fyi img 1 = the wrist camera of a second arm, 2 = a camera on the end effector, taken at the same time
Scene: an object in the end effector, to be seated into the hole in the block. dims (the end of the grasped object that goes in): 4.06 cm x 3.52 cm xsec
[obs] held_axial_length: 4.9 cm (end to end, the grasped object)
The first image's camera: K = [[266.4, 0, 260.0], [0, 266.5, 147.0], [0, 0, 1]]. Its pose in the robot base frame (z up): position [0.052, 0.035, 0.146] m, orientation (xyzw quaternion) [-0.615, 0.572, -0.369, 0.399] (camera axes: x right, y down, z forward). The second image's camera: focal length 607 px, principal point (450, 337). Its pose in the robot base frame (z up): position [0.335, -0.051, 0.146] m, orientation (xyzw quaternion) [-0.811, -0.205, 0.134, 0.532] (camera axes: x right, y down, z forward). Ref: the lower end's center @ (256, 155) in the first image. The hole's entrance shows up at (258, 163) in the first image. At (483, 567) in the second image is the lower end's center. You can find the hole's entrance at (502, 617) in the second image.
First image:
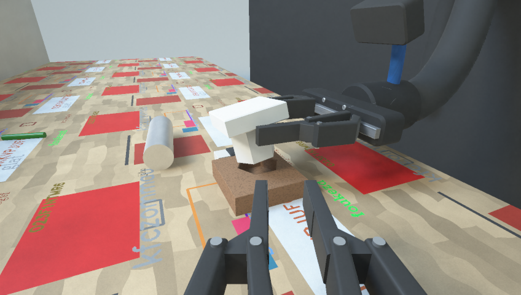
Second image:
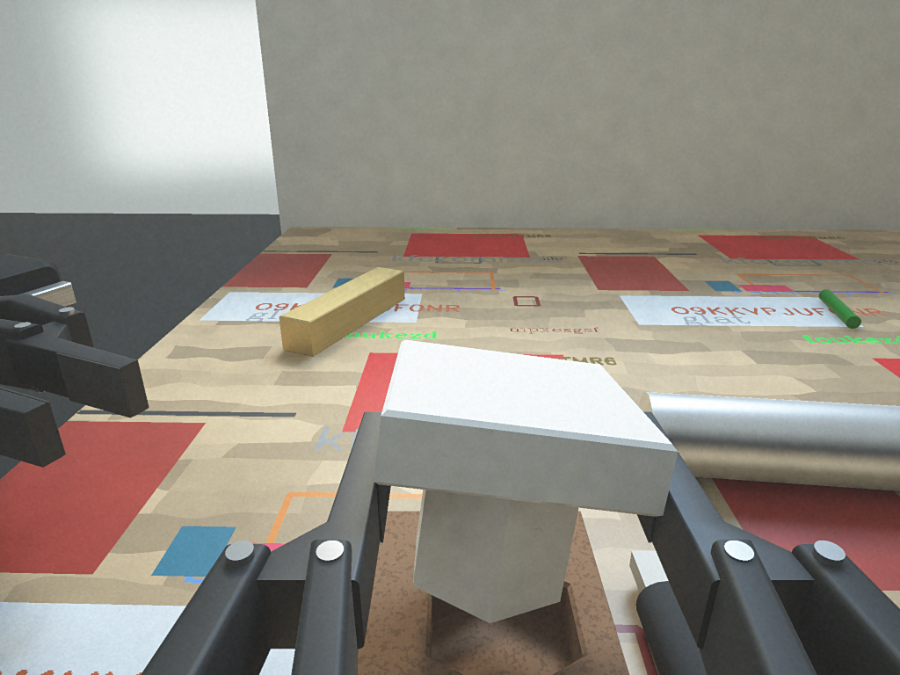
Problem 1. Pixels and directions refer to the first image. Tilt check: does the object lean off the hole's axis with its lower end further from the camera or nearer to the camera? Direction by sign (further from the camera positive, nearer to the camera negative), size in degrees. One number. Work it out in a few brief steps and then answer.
If it were straight, the object would be seen about 64° from end-on
It's seen about 68° from end-on
Its tail end leans 68 - 64 = 4° further from the camera, so its lower end points nearer to the camera
Answer: -4
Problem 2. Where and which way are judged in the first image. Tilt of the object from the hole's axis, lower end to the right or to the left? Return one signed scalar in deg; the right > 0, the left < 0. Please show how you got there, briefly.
Lower end at (256, 155)
30 mm back along its center line: (249, 126)
If it were straight, that would be at (256, 126)
The difference has a component of 6.7 px to the left
At about 1.06 px/mm, that's 6.7 / 1.06 = 6.3 mm
Its tail end leans asin(6.3 / 30) = 12° that way, so its lower end points to the right
Answer: +12
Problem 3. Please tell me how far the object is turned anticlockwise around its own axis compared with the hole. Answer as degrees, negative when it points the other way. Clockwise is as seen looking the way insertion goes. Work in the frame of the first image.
0
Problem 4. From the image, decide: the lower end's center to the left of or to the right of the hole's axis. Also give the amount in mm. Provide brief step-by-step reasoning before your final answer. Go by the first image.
Lower end at (256, 155), hole at (258, 163)
Gap along the axis ≈ 12.7 mm
Pushed straight in, it lands at (256, 166)
Its miss has a component of 1.7 px to the left
Scale that way ≈ 0.99 px/mm
Offset = 1.7 / 0.99 = 1.7 mm
Answer: 1.7 mm left
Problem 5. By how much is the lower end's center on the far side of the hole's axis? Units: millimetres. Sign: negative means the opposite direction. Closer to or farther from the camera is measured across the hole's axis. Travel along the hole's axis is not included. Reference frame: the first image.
-6.1
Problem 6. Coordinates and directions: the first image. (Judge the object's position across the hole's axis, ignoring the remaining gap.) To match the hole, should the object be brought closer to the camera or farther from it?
Farther
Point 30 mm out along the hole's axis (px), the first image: (258, 136)
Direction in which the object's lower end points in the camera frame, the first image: [0.21, 0.91, 0.35]
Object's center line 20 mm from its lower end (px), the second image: (495, 496)
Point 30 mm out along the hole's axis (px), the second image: (507, 524)
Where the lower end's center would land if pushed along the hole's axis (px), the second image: (482, 605)
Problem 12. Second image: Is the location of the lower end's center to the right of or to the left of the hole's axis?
Left
